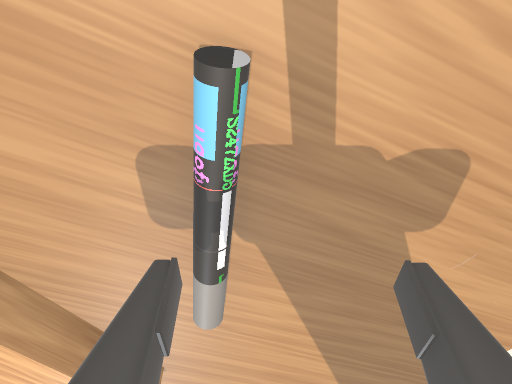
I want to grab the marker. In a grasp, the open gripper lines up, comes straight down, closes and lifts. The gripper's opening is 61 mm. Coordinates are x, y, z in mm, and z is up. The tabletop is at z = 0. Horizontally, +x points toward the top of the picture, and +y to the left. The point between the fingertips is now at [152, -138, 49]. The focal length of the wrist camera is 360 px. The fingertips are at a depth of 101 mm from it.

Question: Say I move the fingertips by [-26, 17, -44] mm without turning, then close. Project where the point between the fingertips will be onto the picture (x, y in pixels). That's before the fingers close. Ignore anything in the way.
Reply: [239, 222]

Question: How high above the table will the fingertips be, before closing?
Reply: 5 mm

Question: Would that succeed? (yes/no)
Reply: yes

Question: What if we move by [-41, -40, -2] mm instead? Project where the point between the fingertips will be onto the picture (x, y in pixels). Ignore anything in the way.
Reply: [394, 337]

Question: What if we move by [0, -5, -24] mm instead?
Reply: [298, 211]

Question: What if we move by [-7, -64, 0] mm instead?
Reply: [508, 288]

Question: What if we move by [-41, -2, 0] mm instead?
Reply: [288, 342]
